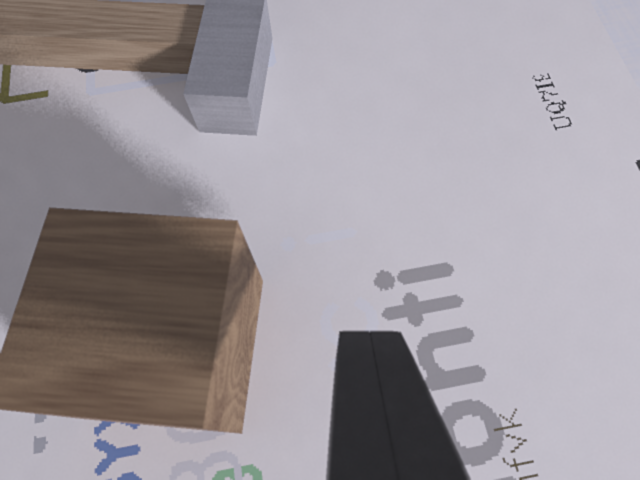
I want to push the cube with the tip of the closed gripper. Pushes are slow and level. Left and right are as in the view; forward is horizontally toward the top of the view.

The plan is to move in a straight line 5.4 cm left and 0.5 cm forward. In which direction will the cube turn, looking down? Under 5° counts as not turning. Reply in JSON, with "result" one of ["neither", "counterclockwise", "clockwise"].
{"result": "neither"}

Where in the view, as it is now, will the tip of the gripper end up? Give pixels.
(143, 317)

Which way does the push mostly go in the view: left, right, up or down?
left

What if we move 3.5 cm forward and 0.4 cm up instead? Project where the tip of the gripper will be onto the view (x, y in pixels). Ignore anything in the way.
(365, 194)

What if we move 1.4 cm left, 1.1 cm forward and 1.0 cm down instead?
(312, 303)
